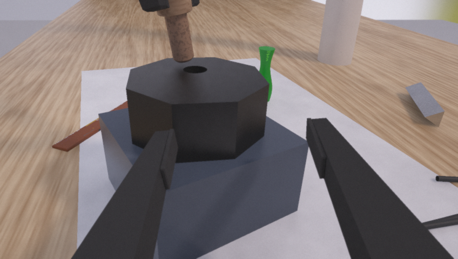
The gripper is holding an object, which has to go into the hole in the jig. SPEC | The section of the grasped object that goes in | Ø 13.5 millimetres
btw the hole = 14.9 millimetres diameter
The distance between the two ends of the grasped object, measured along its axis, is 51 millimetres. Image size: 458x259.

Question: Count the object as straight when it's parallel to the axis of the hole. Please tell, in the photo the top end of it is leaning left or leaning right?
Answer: left

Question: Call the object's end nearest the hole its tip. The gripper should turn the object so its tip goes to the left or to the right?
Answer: So the tip goes to the left.

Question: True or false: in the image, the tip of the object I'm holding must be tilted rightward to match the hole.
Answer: False

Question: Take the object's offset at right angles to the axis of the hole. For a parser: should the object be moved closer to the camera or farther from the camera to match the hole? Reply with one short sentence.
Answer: It should be moved closer to the camera.

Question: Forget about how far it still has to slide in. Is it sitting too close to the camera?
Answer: No

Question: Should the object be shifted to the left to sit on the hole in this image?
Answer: No

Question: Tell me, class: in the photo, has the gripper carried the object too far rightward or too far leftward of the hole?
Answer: It has carried it too far leftward.

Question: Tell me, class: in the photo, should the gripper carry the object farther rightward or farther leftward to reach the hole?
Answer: It should carry it farther rightward.
